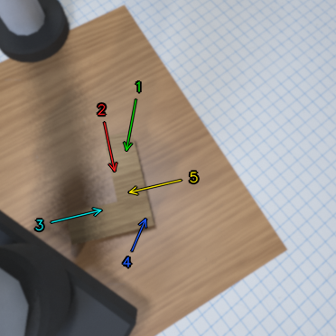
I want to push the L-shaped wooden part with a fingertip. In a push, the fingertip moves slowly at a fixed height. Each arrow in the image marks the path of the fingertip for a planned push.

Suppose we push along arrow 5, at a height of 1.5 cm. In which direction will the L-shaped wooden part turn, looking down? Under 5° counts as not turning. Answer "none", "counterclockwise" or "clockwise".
none
